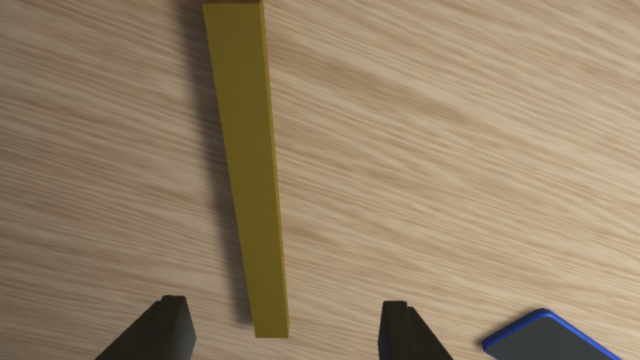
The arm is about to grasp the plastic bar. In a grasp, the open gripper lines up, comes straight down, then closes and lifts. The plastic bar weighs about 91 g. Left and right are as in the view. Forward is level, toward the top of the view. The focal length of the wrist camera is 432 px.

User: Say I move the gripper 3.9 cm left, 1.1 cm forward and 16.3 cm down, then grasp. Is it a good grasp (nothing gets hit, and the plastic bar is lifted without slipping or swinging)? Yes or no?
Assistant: Yes

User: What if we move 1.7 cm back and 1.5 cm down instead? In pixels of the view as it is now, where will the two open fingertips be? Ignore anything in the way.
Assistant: (215, 310) and (370, 313)

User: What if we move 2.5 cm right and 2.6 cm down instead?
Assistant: (298, 246) and (457, 249)

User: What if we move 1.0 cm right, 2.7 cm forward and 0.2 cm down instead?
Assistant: (218, 229) and (434, 234)

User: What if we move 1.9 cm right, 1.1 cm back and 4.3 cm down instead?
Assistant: (287, 234) and (422, 237)
